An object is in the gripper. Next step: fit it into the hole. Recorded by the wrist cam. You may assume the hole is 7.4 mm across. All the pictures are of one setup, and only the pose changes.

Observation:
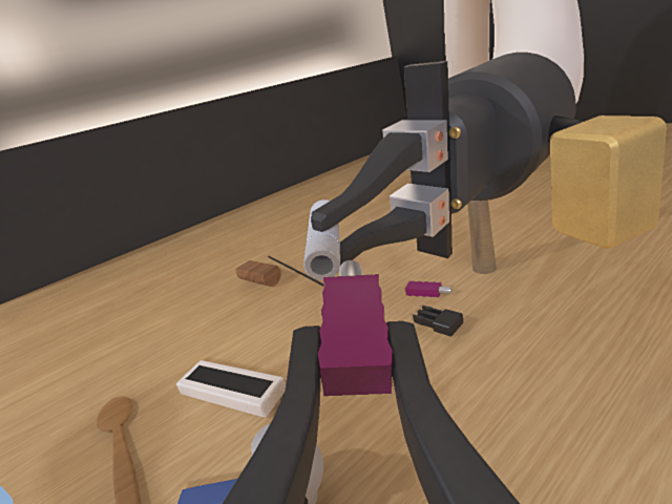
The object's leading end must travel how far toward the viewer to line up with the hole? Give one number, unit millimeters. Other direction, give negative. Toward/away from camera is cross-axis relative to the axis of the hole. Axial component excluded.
-3.8

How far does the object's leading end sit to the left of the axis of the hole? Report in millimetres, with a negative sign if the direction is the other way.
-8.8

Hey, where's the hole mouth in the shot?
[321, 265]

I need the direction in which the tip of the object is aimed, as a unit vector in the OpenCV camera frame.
[0.02, -0.45, 0.89]

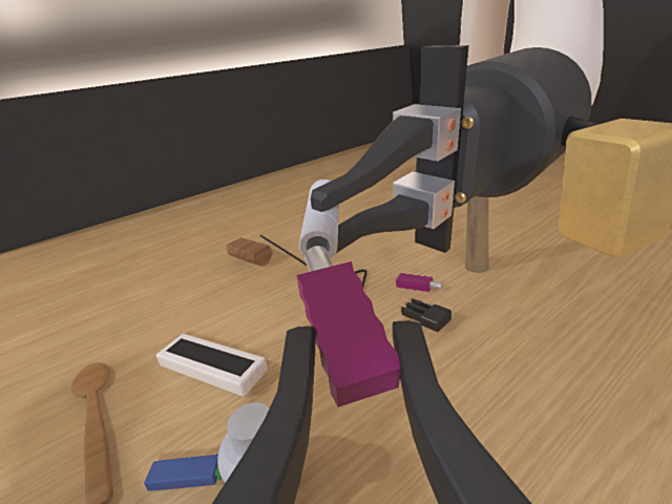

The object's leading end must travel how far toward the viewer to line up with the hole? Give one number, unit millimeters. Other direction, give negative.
-1.9

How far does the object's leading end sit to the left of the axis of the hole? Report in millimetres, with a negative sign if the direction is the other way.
0.4

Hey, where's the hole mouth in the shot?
[318, 246]

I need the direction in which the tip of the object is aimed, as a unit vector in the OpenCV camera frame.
[-0.29, -0.62, 0.73]

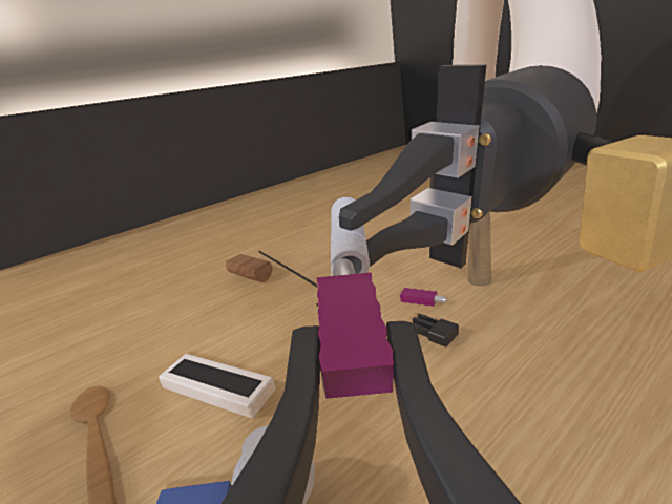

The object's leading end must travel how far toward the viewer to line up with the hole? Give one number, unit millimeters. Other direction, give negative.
-0.6

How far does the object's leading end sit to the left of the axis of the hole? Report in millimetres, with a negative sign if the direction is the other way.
2.4

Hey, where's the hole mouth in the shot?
[350, 266]

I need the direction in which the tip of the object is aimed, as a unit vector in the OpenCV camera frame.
[-0.05, -0.47, 0.88]

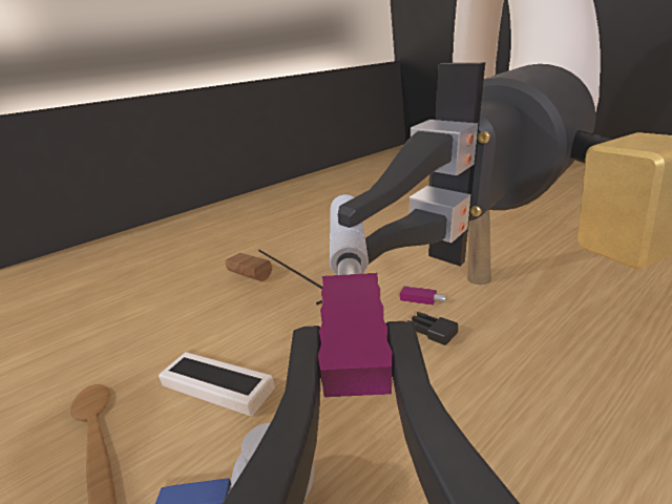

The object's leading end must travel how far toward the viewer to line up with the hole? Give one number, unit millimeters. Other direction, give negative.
0.0

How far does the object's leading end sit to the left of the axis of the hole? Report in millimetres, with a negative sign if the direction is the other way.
0.0

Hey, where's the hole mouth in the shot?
[348, 263]

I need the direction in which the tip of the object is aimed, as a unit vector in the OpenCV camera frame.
[0.01, -0.48, 0.88]

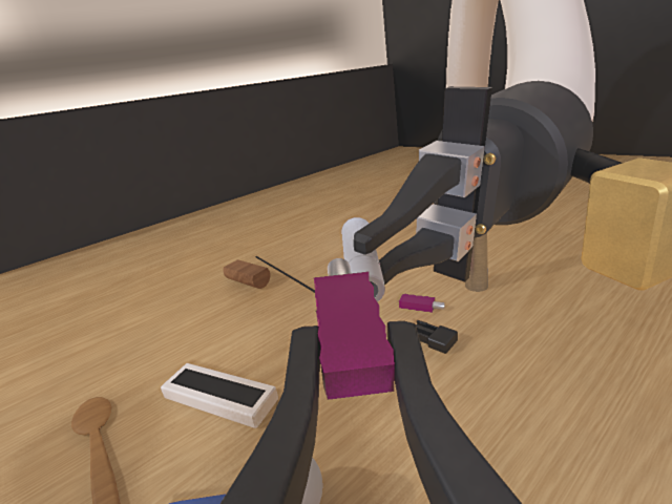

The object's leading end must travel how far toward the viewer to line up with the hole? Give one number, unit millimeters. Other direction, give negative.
-9.9

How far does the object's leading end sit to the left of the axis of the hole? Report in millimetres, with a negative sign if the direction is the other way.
7.4

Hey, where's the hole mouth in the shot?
[366, 291]

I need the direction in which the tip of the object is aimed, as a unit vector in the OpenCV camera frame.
[-0.08, -0.48, 0.87]

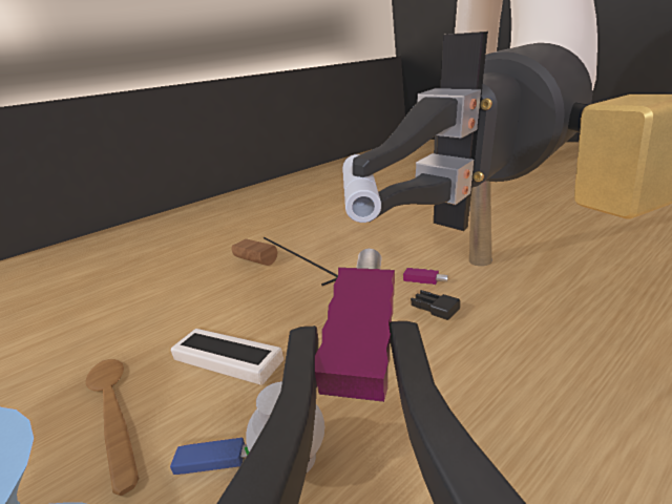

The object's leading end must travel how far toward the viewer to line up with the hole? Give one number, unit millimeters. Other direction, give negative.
6.8

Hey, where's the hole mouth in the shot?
[363, 207]

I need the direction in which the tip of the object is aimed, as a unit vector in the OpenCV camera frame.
[0.18, -0.58, 0.79]

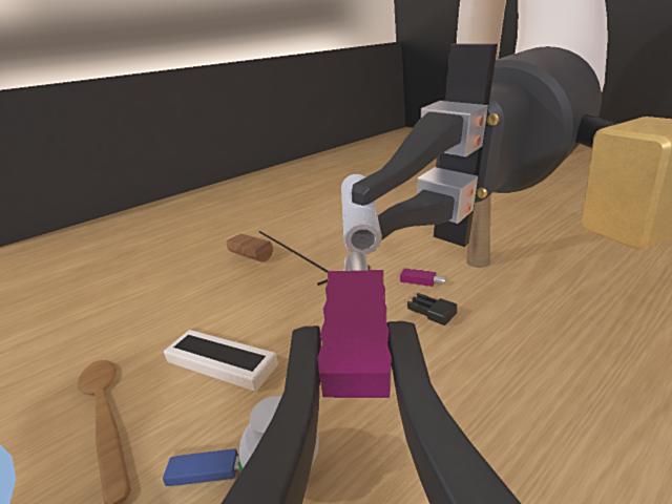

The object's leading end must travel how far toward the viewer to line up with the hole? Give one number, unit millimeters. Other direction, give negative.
1.5

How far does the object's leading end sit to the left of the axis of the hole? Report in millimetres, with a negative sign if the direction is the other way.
2.7

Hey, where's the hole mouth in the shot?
[362, 239]

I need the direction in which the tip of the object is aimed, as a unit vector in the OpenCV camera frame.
[0.06, -0.54, 0.84]

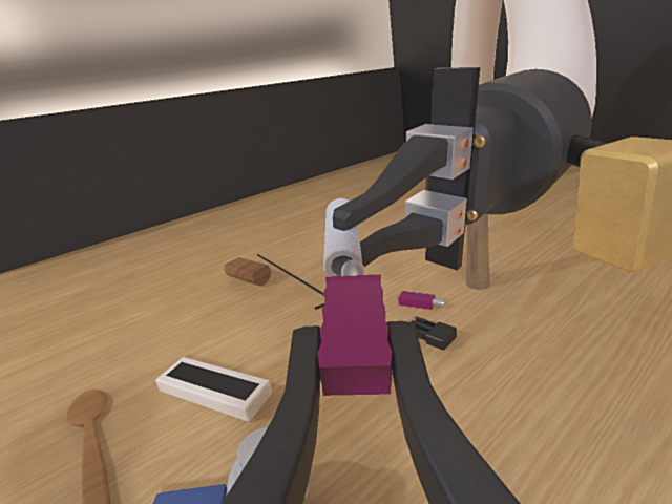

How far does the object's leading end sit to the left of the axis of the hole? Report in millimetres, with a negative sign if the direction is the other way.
-2.9

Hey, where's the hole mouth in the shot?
[343, 266]

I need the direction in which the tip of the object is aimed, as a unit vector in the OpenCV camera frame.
[0.04, -0.45, 0.89]
